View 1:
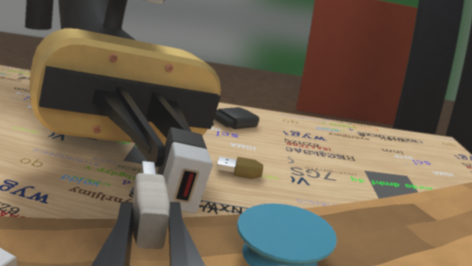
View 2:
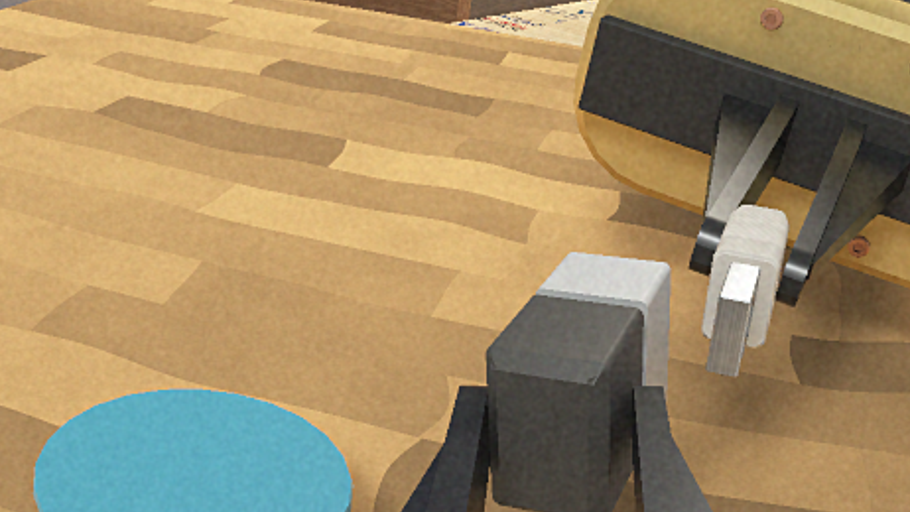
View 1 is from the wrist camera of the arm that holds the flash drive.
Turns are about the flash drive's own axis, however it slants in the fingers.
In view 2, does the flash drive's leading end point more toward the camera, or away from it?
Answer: Toward
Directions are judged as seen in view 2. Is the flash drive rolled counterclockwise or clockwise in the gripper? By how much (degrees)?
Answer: Counterclockwise, 8 deg
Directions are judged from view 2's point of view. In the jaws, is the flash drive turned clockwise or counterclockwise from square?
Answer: Counterclockwise
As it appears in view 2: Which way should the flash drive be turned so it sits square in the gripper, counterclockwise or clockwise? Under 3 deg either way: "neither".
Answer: Clockwise
